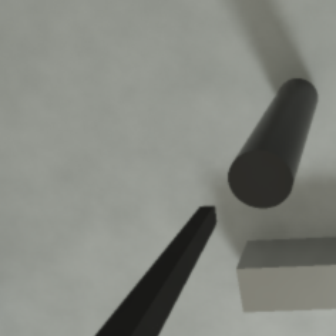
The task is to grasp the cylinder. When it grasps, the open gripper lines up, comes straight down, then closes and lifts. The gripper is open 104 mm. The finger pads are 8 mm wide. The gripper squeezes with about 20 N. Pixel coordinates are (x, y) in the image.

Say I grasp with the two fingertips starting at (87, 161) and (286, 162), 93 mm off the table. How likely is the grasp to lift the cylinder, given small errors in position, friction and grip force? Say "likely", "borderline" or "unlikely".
unlikely
